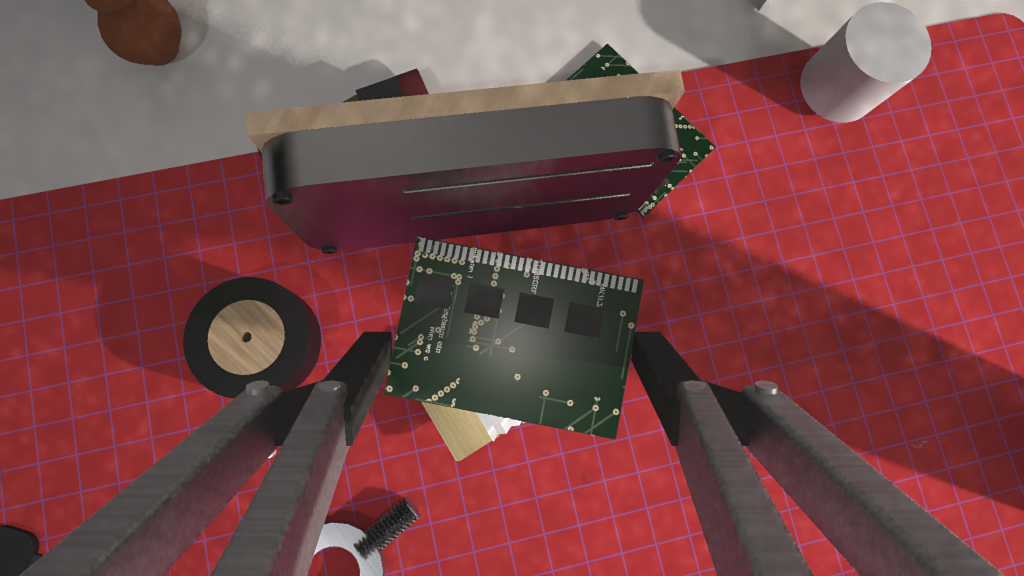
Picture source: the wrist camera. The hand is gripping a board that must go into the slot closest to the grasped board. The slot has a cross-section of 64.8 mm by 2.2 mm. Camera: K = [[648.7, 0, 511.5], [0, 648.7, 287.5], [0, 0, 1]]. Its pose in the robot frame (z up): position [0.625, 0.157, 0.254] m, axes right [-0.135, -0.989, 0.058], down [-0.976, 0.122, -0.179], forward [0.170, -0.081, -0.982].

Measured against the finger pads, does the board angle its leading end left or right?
right
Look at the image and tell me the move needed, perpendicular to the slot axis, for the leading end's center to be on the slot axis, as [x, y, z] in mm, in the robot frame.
[0.0, -1.1, -7.4]
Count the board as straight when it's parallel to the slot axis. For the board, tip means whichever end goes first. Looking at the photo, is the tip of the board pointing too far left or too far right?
It's pointing too far right.
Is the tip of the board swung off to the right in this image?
Yes.
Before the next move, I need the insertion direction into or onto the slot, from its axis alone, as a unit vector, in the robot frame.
[1.00, 0.00, 0.00]
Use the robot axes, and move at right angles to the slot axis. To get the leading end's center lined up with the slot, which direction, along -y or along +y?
-y
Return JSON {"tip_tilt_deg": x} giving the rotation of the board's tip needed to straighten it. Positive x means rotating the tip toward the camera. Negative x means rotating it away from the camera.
{"tip_tilt_deg": -4.1}
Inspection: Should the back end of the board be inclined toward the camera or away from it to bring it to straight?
The back end should be inclined 4.1° toward the camera.
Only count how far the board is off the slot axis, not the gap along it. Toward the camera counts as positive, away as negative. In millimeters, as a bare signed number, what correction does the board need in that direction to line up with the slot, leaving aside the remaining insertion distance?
-7.5
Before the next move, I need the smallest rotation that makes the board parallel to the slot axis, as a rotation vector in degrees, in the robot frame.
[0, 6, 18]
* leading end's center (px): [530, 258]
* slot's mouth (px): [523, 205]
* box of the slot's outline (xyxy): [414, 192, 629, 219]
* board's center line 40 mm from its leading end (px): [502, 400]
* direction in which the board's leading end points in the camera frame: [0.19, -0.98, 0.08]
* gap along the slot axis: 17.5 mm
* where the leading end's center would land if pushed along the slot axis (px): [521, 198]
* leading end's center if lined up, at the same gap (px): [531, 263]
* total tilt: 19.3°
